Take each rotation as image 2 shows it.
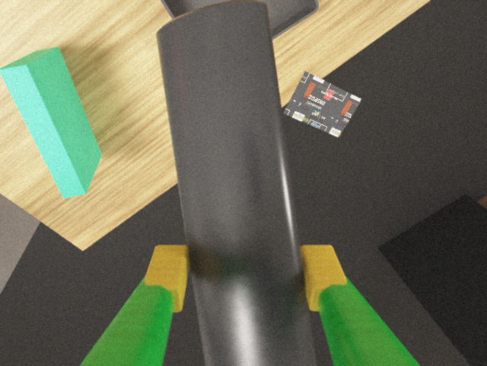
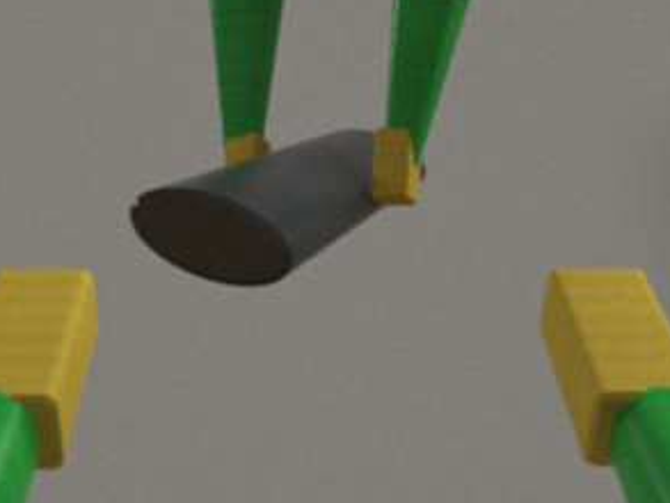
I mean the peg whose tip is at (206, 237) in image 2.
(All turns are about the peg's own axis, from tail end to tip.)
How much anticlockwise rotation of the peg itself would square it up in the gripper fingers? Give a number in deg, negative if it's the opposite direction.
+20
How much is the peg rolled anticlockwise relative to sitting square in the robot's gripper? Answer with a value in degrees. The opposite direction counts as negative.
-20
